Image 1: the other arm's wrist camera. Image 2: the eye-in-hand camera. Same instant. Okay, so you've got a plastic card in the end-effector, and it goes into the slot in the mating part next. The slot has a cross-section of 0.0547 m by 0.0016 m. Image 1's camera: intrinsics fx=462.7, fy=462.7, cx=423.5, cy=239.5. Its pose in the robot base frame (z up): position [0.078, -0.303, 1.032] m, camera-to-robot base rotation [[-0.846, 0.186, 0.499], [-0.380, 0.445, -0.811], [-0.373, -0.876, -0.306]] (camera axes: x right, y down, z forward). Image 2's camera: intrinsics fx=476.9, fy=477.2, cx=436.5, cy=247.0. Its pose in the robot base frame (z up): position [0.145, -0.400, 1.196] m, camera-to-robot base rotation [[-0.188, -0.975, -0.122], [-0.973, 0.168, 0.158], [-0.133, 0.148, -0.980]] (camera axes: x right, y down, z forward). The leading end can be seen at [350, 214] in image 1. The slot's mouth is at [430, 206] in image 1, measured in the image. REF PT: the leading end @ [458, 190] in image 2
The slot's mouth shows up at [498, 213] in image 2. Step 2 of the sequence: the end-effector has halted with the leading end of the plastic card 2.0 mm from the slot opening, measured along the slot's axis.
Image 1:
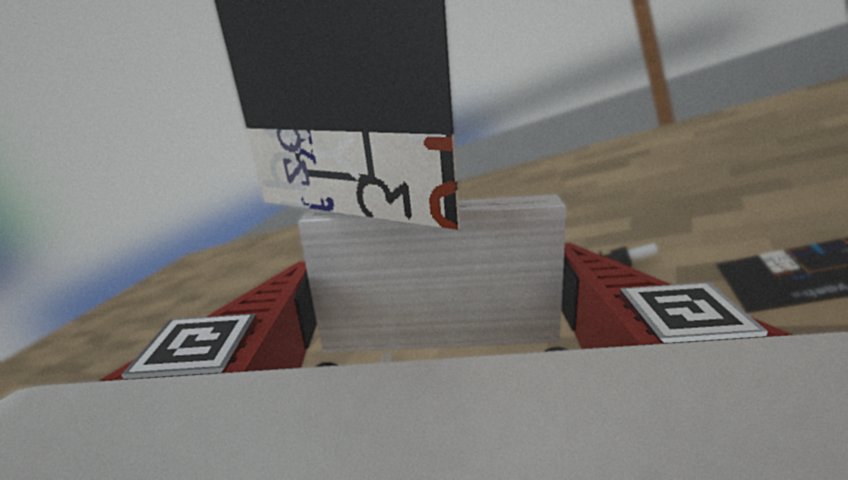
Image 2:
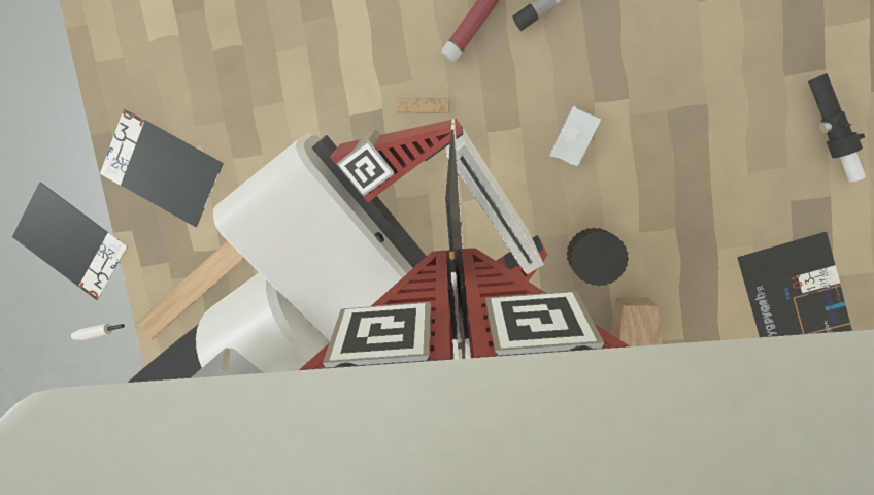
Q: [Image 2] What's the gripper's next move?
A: Tilt the plastic card's back end 3° to the right, pivoting on its leading end. Turn it 29° anticlockwise, as seen from its back end. Move the plastic card 12.9 mm to the right and 14.1 mm further from the camera. Then push it straight in.
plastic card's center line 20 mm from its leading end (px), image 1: [334, 123]
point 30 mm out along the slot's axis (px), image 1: [420, 72]
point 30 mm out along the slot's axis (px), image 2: [508, 244]
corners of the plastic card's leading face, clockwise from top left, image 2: [452, 123], [454, 122], [463, 249], [461, 250]
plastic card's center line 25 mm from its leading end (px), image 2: [458, 213]
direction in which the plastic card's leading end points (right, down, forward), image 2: [0.04, -0.43, 0.90]
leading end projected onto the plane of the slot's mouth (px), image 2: [458, 188]
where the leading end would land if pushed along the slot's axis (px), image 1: [351, 222]
